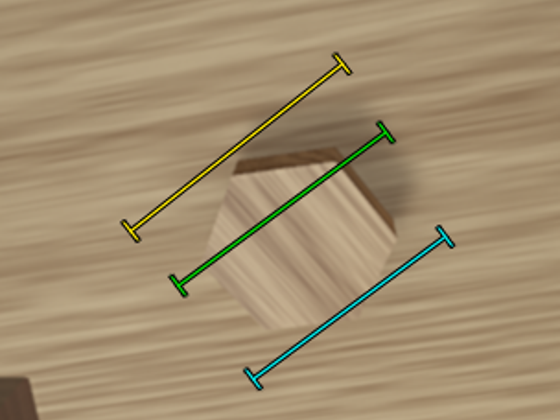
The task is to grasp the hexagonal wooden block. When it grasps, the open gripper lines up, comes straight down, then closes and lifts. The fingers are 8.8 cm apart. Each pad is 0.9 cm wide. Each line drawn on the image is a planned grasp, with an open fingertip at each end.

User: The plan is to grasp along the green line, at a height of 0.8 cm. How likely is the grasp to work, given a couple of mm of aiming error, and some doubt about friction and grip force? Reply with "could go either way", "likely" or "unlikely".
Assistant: likely
